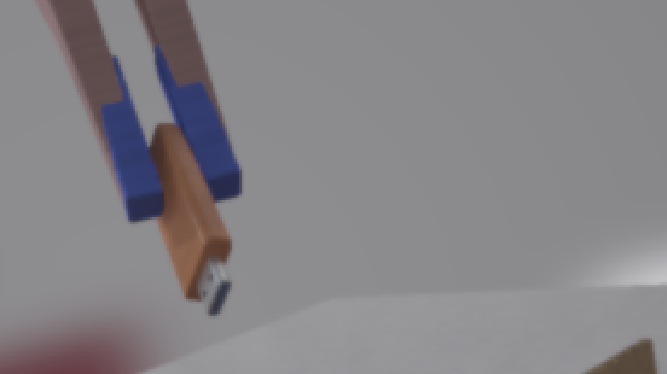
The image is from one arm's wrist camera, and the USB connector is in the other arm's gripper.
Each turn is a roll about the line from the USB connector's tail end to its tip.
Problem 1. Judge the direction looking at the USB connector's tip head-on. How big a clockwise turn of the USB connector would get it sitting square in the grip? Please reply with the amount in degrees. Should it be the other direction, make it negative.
-23
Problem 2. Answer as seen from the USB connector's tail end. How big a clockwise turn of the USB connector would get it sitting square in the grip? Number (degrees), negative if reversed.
23
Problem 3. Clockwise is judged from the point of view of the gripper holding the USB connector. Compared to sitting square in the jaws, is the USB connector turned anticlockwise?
Yes
